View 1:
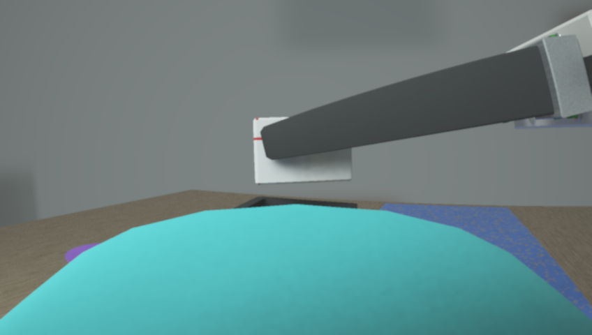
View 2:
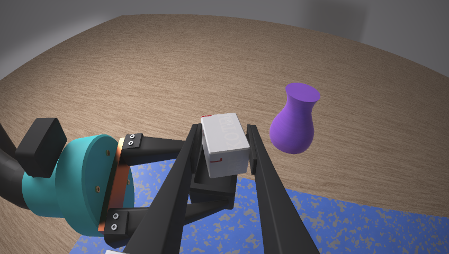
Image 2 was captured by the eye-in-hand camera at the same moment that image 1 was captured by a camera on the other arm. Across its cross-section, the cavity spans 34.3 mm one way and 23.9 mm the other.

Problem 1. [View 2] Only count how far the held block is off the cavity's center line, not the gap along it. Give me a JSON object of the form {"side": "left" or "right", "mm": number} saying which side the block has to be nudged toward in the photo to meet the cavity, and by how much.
{"side": "left", "mm": 5.1}
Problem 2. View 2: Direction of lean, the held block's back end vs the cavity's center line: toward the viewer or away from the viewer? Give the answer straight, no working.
away
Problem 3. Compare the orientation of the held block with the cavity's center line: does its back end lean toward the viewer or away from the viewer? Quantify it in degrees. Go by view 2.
4 deg away
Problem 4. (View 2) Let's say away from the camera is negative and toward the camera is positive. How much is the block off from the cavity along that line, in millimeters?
+0.8 mm
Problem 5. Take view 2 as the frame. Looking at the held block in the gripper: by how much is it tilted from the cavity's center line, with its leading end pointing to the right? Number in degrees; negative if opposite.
-1
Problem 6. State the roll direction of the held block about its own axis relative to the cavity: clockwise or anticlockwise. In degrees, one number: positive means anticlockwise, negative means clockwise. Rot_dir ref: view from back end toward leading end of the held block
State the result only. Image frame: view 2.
20
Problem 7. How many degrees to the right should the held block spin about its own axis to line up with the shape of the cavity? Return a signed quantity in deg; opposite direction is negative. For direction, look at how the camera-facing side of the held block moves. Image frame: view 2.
-20
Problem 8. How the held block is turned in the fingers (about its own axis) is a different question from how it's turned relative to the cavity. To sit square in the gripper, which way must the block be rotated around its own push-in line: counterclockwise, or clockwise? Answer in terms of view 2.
It must be rotated clockwise, by 13 degrees.
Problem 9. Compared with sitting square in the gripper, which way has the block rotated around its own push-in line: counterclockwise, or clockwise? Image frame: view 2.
It has rotated counterclockwise, by 13 degrees.
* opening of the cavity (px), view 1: (297, 207)
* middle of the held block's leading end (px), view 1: (301, 179)
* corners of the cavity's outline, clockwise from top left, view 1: (240, 210), (264, 198), (347, 204), (340, 219)
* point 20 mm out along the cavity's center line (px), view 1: (298, 152)
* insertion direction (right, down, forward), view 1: [-0.03, 1.00, 0.09]
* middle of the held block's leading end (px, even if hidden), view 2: (222, 156)
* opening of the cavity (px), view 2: (215, 164)
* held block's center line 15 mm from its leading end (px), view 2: (223, 139)
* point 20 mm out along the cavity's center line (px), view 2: (214, 144)
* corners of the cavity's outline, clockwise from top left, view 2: (203, 144), (235, 147), (229, 187), (193, 182)
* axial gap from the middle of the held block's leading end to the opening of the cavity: 9.6 mm
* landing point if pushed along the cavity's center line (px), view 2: (222, 165)
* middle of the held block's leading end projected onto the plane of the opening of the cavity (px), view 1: (300, 204)
